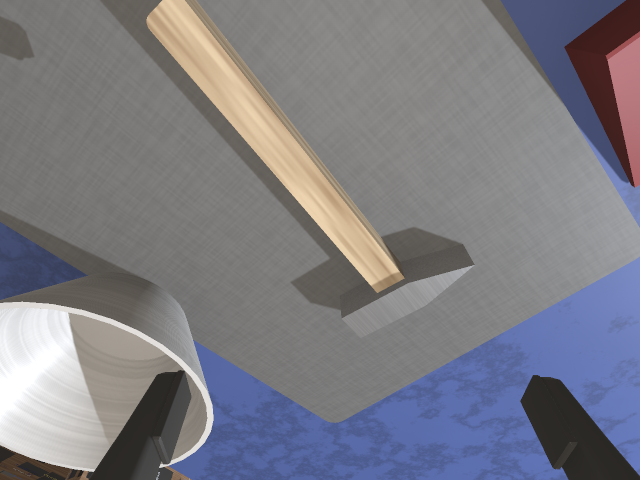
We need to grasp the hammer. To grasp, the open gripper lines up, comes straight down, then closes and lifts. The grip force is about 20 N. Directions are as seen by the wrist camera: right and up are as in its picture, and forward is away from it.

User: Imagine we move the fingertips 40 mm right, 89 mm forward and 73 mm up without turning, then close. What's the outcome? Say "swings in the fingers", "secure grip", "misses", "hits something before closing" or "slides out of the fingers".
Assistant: hits something before closing

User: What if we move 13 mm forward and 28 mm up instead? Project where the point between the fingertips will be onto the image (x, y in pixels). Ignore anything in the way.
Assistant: (353, 284)
